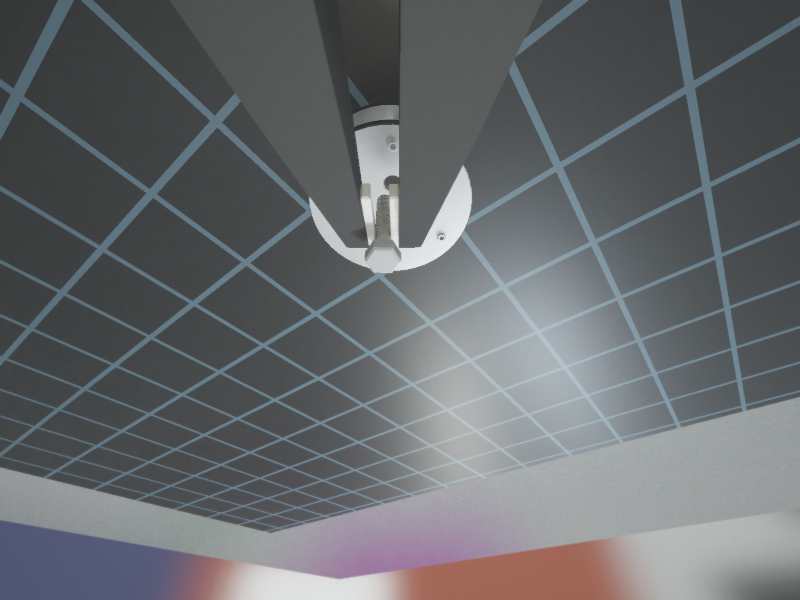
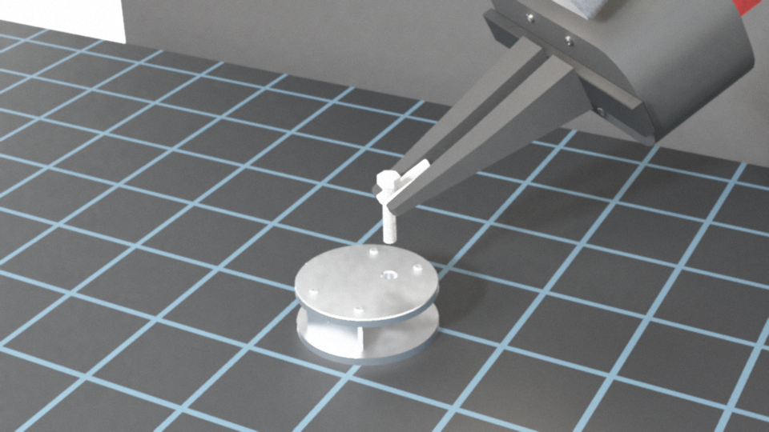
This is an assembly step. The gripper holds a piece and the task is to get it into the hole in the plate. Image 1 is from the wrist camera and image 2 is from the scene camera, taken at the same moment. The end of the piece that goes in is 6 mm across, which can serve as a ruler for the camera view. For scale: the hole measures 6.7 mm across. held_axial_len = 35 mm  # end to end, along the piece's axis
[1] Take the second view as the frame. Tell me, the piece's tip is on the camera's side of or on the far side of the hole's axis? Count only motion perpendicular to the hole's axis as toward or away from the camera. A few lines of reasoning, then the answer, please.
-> The second view: tip at [389, 240], hole at [388, 275]
The first view: tip at [385, 201], hole at [392, 184]
Let g be the gap along the axis, d the offset away from the second view's camera, and s the offset to the right in the second view
s ≈ 0.8 mm
In the second view it looks 16.3 mm out along the axis: 0.85 g + 0.52 d = 16.3
In the first view it looks -2.6 mm across the axis (right is positive): -0.92 d + 0.4 s = -2.6
Solving: g = 17.2 mm, d = 3.2 mm
So: far side
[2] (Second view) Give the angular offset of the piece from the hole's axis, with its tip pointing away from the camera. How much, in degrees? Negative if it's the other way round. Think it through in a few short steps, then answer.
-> If it were straight, the piece would be seen about 60° from end-on
It's seen about 60° from end-on
Its rear end leans 60 - 60 = 0°
So: 0
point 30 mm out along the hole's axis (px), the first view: [392, 226]
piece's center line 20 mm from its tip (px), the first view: [383, 233]
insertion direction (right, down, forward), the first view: [-0.01, -0.70, 0.71]
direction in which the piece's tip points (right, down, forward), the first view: [-0.01, -0.70, 0.71]
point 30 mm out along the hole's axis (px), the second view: [387, 219]
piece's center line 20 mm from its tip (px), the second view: [389, 202]
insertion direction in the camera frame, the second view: [0.02, 0.88, 0.48]
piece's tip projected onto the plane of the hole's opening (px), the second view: [390, 271]
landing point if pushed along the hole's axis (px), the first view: [385, 179]
